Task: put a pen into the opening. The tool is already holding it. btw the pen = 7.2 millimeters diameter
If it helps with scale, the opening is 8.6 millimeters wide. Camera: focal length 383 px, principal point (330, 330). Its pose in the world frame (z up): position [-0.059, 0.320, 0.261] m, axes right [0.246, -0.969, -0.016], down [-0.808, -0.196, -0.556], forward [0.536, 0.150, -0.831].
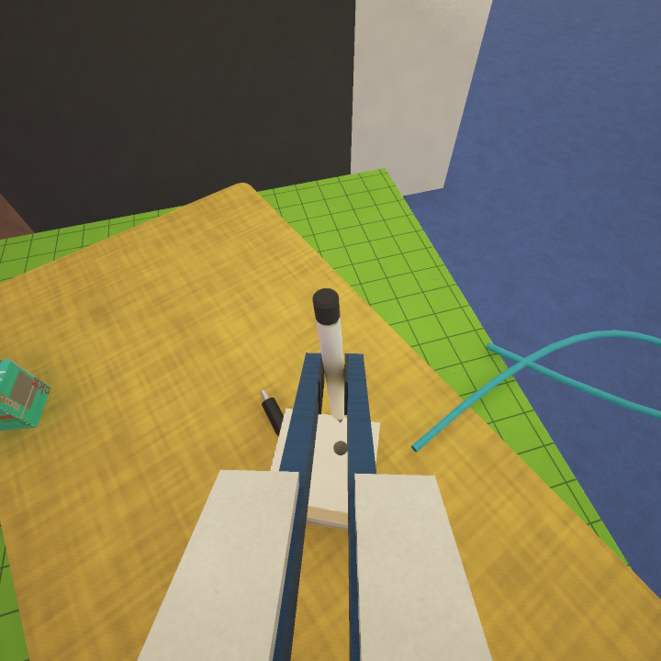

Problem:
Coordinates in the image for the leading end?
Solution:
(340, 422)

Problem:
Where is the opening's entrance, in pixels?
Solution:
(340, 447)

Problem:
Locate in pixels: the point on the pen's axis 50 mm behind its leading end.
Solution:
(334, 375)

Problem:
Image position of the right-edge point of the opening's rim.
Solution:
(347, 448)

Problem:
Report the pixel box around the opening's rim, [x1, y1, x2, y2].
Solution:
[333, 440, 347, 455]

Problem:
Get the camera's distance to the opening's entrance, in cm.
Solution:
23.5 cm

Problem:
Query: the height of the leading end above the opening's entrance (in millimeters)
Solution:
48.1 mm

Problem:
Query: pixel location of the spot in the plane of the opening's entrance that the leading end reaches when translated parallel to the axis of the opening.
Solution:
(339, 451)

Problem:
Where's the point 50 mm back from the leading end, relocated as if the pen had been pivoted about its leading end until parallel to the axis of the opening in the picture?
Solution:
(341, 374)

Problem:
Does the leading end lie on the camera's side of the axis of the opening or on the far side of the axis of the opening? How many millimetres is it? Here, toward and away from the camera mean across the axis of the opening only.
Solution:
camera's side, 2.3 mm

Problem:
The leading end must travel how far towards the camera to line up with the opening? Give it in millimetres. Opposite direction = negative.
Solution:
-2.3

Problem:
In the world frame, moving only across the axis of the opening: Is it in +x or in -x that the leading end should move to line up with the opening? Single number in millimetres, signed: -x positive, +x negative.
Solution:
-2.3

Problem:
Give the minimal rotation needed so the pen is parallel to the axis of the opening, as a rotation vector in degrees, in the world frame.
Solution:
[2, 1, 0]

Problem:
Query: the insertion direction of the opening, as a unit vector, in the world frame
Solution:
[0.00, 0.00, -1.00]

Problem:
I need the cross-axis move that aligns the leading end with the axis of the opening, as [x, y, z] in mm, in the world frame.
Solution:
[2.3, 0.2, 0.0]

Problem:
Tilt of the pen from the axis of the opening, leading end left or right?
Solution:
right

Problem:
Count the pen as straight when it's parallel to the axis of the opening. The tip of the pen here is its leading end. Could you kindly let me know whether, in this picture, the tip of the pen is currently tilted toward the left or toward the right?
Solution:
The tip is tilted toward the right.
